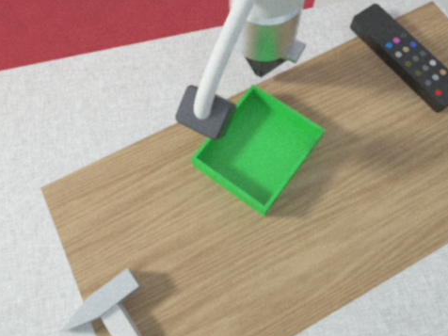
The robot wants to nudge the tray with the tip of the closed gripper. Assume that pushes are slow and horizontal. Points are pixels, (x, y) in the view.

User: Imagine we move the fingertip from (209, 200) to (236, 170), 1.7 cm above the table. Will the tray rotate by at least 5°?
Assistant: No
